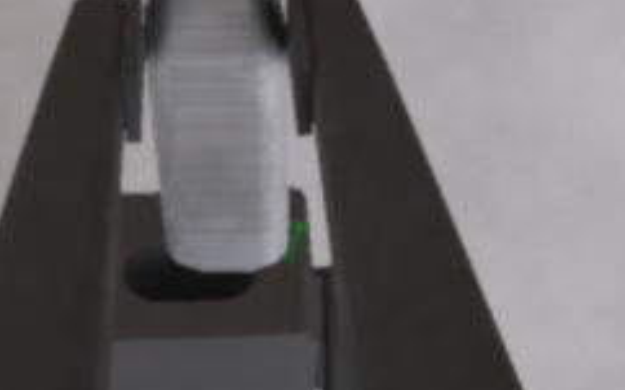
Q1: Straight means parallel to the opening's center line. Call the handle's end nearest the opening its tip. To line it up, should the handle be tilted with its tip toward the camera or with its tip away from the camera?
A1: Tilt it 2.0° with its tip toward the camera.
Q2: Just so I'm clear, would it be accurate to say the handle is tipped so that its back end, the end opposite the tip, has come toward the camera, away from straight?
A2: Yes
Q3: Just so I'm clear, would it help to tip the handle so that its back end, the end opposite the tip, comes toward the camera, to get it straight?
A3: No
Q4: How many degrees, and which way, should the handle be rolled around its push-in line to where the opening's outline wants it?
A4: 3.4° counterclockwise.
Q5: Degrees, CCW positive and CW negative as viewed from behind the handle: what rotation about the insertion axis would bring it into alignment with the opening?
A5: 3.4°
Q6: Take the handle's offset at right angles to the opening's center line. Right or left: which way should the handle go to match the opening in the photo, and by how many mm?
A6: Left, 5 mm
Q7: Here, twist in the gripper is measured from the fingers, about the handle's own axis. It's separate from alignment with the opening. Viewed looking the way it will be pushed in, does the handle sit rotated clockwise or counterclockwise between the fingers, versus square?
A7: clockwise
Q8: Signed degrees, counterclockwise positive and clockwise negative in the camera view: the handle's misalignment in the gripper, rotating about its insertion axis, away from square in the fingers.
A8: -3.4°
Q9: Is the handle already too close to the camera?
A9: Yes
